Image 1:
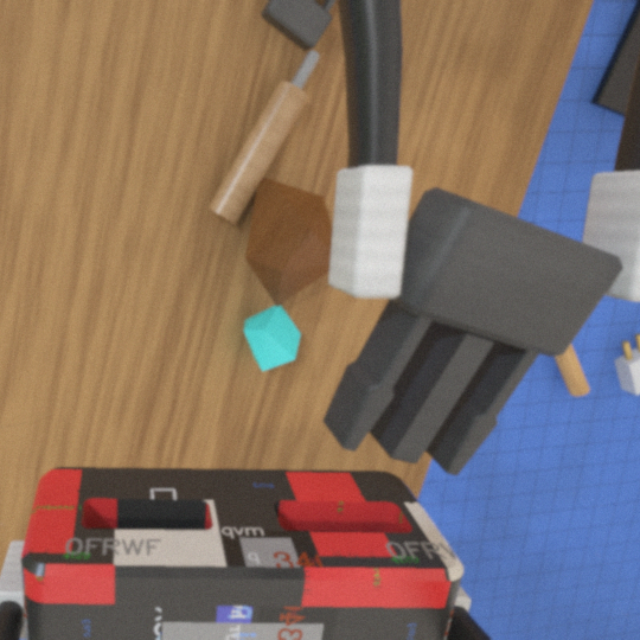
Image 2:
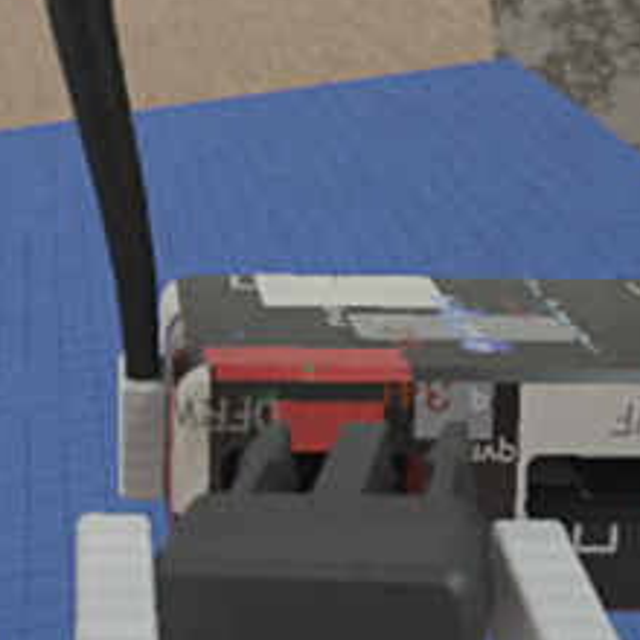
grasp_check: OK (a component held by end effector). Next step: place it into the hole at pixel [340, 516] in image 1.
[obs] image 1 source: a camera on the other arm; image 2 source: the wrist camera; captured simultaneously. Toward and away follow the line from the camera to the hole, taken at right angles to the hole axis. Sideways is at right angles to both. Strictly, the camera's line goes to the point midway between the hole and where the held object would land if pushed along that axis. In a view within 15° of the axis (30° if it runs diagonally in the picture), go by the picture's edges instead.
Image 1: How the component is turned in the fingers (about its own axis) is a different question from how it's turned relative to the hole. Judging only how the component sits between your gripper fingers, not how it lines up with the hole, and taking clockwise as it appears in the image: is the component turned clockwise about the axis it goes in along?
No
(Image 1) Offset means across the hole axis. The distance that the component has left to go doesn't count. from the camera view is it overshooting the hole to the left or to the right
to the right
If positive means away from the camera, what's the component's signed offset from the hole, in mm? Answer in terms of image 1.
-13 mm
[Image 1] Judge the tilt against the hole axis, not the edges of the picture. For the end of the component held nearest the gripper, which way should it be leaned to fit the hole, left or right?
left
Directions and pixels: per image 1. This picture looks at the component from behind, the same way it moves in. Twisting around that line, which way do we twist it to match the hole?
Clockwise.
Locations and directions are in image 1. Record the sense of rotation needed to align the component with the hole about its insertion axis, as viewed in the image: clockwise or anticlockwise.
clockwise
